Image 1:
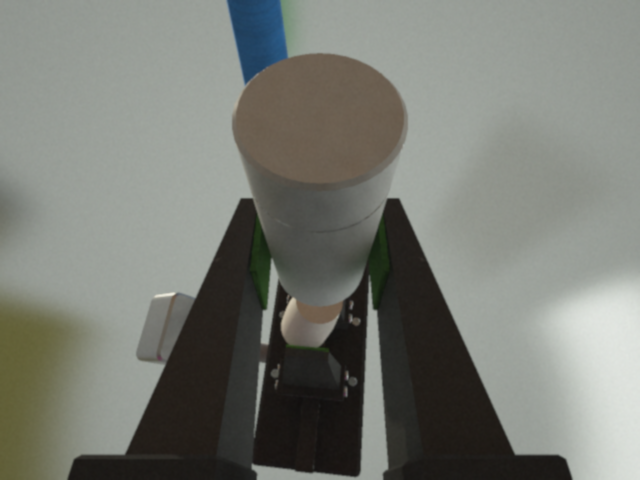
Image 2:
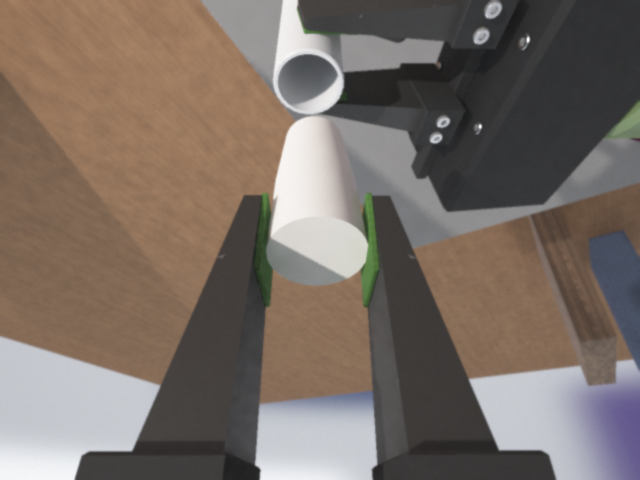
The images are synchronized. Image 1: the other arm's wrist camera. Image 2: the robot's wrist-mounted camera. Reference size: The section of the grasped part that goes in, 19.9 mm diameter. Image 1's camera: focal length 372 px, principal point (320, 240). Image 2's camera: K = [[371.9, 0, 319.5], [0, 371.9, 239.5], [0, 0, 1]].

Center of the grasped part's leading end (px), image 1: (319, 300)
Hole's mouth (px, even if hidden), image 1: (320, 264)
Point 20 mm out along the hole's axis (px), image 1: (320, 286)
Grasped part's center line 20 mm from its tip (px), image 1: (311, 314)
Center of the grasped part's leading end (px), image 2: (314, 142)
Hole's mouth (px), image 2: (308, 84)
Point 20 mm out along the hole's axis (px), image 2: (307, 122)
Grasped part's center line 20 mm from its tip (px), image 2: (315, 185)
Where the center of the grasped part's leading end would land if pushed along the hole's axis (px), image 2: (314, 84)
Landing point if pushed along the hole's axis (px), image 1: (319, 271)
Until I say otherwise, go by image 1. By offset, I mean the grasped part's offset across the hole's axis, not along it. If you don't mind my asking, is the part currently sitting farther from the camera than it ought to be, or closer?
closer
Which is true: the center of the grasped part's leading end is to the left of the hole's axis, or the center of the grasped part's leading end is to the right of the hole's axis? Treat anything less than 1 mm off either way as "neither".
neither
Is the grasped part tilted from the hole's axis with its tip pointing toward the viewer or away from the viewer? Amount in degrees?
0 deg
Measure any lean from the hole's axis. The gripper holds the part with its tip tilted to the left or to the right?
The tip is tilted to the right.
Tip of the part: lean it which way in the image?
Left
